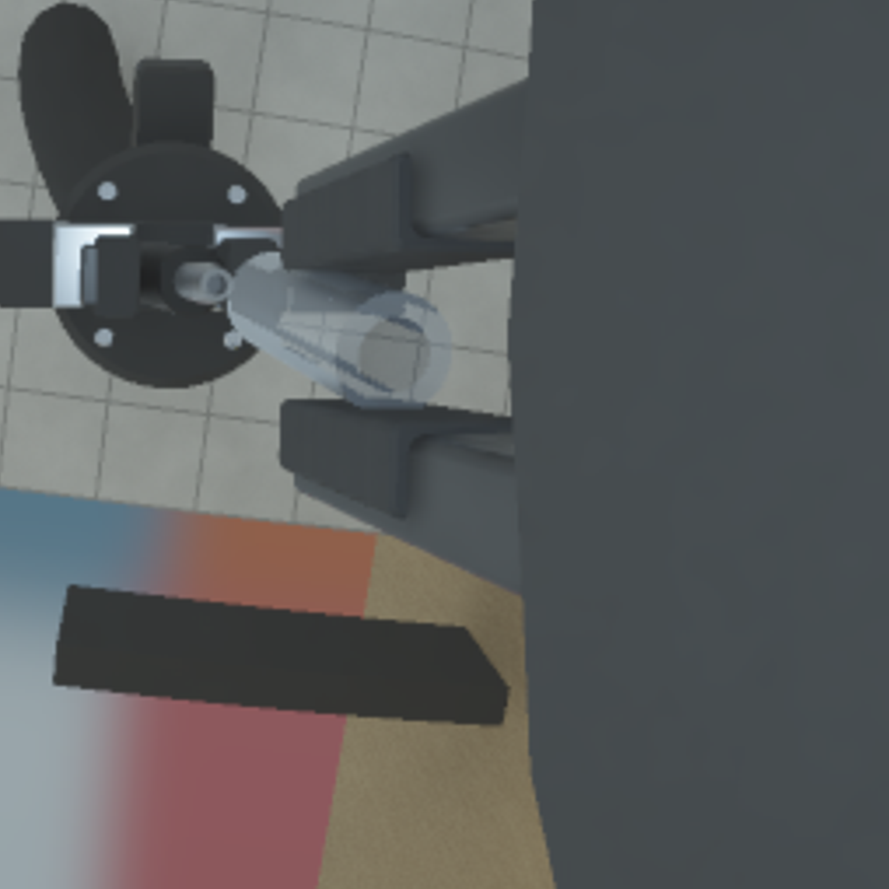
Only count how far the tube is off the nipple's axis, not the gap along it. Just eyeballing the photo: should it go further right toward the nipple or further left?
It should go further right.

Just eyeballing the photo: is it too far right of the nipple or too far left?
It's too far left.

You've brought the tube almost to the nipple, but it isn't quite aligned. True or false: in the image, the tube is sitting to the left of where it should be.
True

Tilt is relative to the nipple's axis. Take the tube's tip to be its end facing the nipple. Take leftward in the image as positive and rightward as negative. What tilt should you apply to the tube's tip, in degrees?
-2.0°

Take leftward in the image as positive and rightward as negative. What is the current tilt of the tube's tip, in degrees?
2.0°

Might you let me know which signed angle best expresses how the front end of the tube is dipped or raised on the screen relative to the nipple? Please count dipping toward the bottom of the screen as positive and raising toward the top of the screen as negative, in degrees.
-4.9°

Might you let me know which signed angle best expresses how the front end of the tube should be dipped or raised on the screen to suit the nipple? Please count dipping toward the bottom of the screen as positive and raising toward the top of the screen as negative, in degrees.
+4.9°
